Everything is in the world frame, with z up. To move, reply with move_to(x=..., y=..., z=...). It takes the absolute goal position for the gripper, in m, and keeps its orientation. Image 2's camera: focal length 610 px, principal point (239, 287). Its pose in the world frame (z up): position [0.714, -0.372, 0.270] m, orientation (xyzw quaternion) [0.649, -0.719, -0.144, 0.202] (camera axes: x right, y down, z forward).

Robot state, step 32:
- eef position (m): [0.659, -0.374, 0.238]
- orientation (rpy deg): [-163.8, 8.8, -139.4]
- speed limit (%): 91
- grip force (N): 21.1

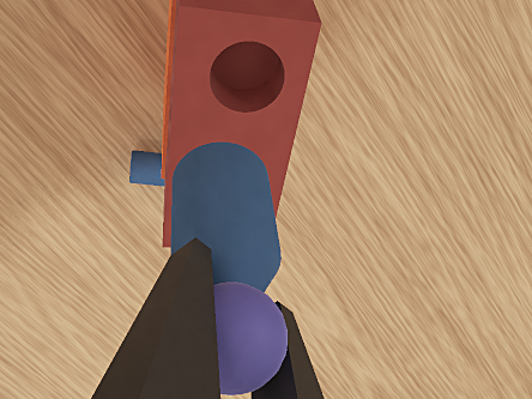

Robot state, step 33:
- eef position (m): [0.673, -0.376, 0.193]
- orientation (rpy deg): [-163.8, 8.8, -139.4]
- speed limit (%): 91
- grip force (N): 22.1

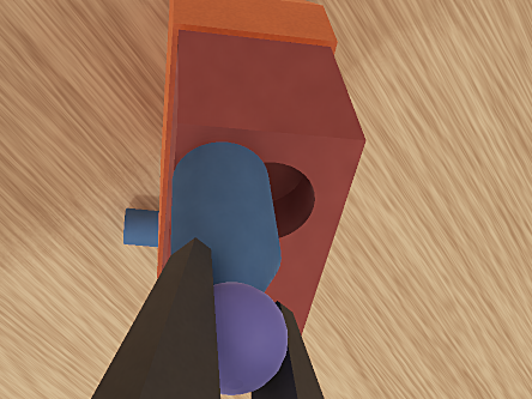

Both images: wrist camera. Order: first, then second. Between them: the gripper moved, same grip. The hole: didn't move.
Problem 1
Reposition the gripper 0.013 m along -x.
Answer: move_to(x=0.660, y=-0.376, z=0.193)
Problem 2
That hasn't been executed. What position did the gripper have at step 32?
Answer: [0.659, -0.374, 0.238]
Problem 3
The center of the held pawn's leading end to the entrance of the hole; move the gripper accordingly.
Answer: move_to(x=0.668, y=-0.384, z=0.192)
